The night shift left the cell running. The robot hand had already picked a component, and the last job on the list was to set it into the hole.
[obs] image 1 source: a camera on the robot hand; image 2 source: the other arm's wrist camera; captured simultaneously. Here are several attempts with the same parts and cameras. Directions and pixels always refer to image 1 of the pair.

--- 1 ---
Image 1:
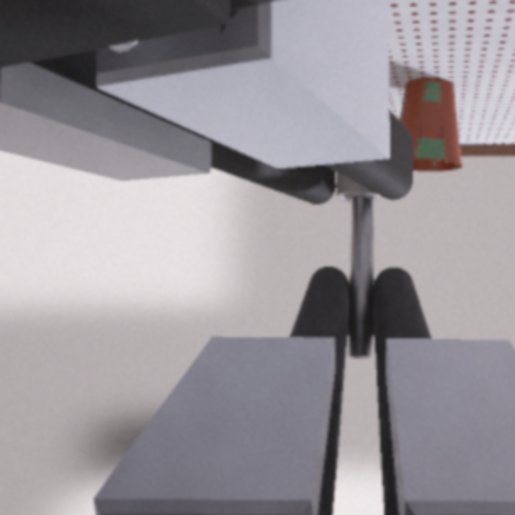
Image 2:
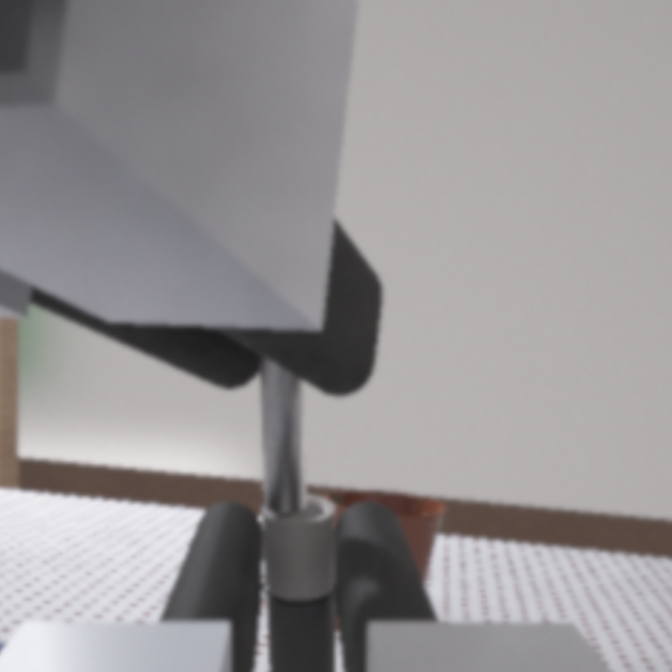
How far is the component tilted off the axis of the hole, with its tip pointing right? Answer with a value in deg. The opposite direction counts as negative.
0

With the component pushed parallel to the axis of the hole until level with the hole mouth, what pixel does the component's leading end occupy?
(362,196)

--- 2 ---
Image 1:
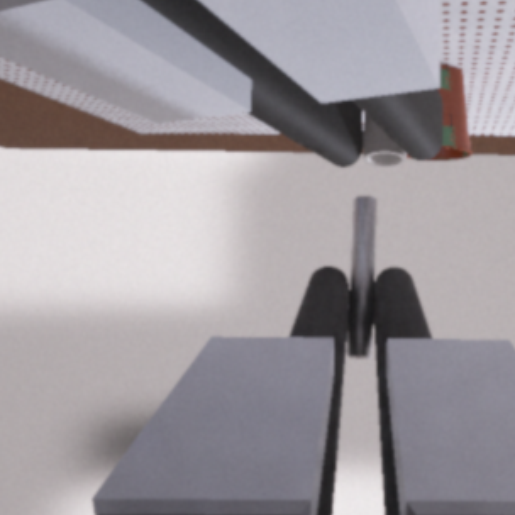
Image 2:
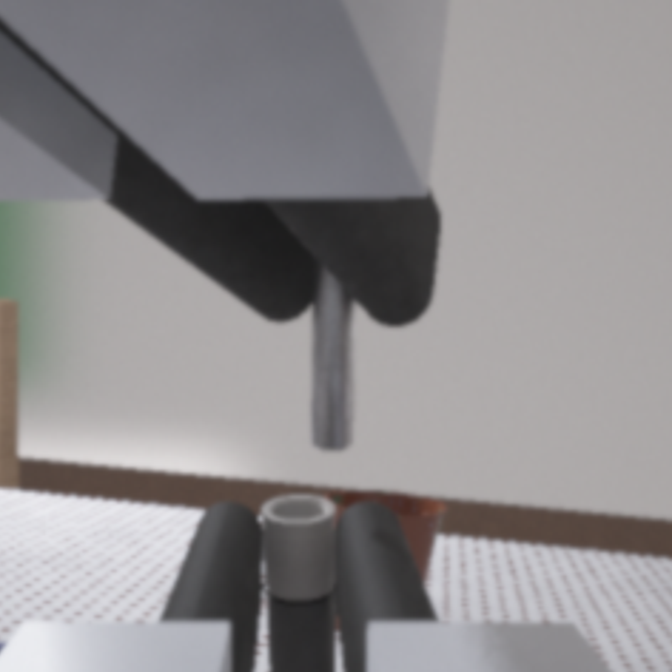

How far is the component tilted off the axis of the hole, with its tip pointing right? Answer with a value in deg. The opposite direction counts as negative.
1

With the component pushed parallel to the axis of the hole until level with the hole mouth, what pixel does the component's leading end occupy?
(365,161)

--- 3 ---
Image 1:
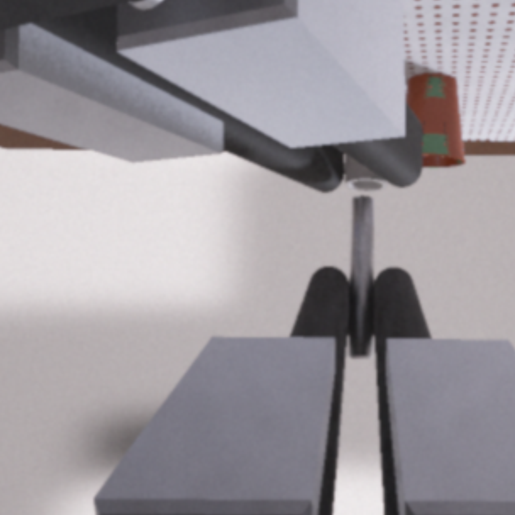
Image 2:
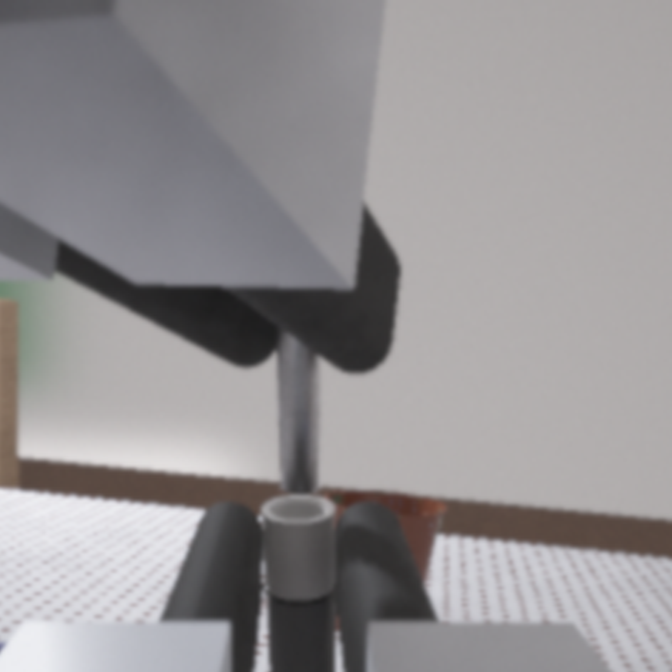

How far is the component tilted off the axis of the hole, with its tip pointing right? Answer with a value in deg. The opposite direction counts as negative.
0

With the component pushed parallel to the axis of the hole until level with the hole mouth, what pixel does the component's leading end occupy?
(362,184)

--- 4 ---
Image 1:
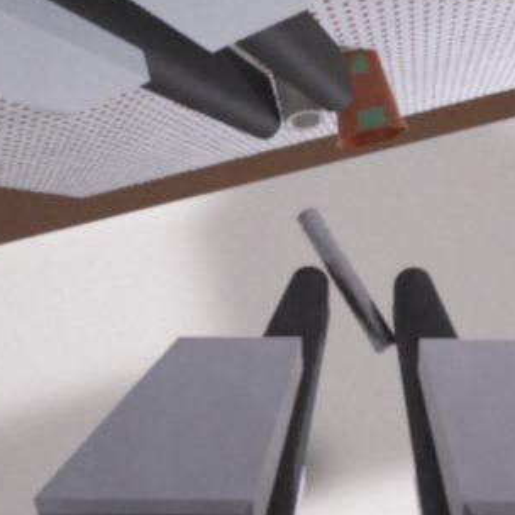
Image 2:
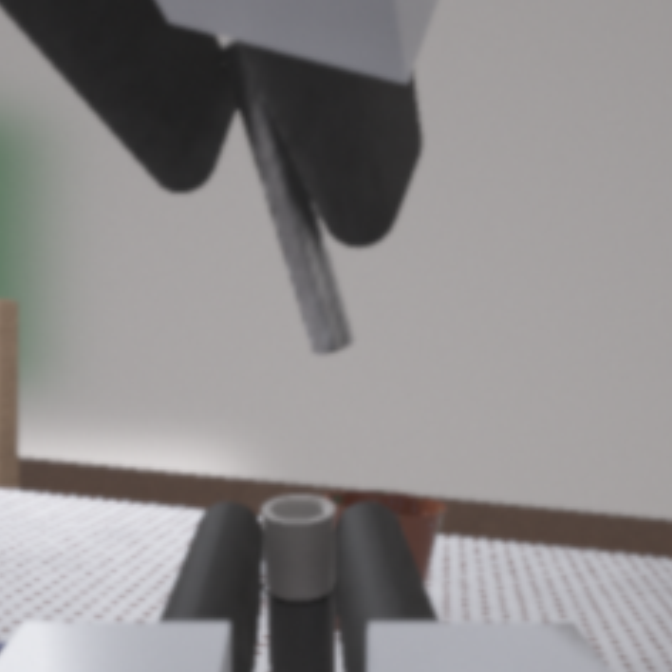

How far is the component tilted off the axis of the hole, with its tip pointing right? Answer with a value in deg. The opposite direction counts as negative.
-17

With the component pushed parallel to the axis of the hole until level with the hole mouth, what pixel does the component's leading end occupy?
(283,127)

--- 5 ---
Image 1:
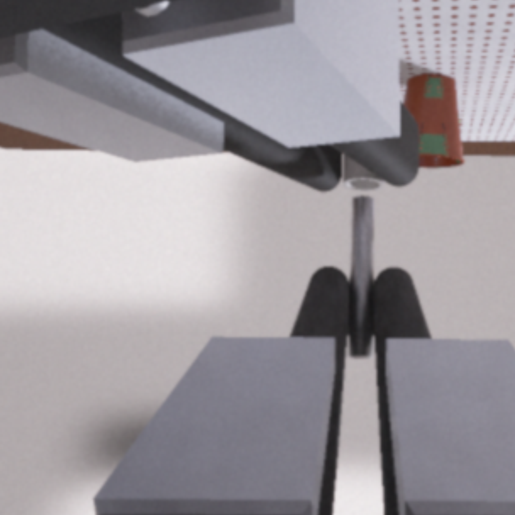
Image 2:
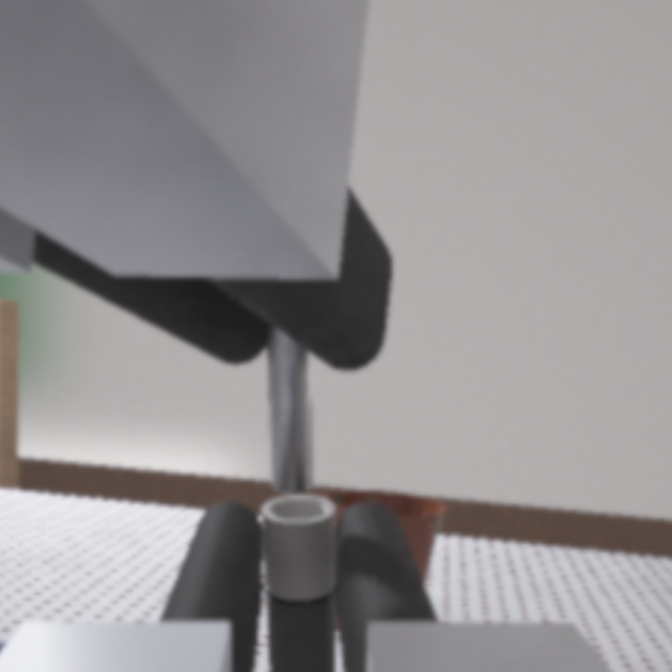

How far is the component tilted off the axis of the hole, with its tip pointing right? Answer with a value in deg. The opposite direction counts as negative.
0

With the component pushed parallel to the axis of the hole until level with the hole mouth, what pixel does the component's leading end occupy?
(362,181)

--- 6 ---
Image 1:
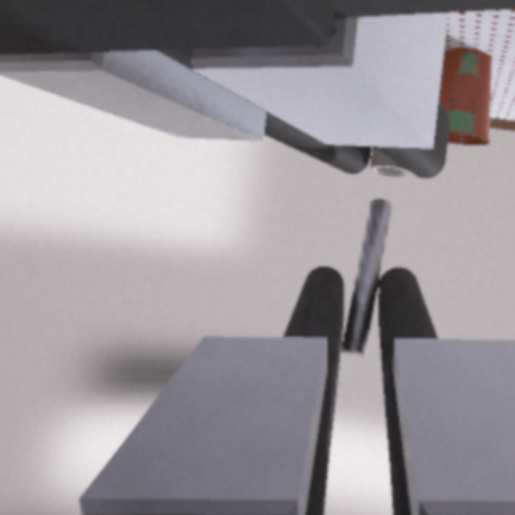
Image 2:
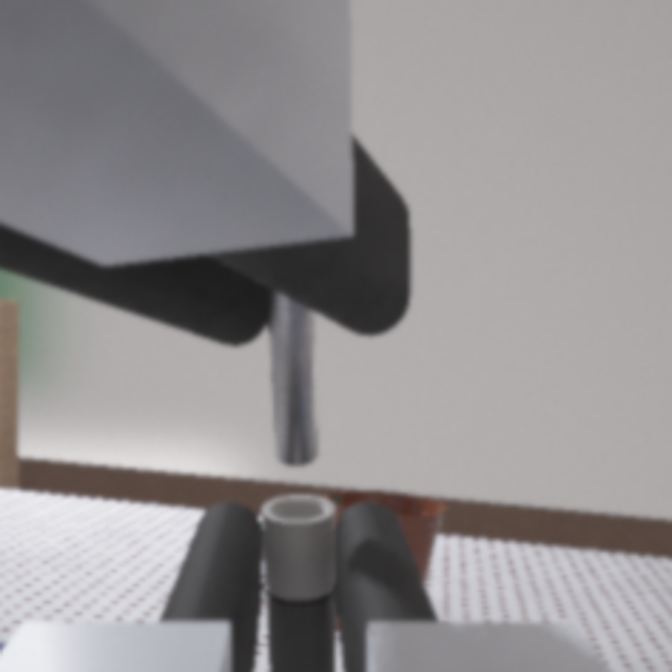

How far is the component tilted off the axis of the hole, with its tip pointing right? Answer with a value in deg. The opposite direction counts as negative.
3

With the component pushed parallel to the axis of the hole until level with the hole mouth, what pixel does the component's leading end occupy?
(385,168)
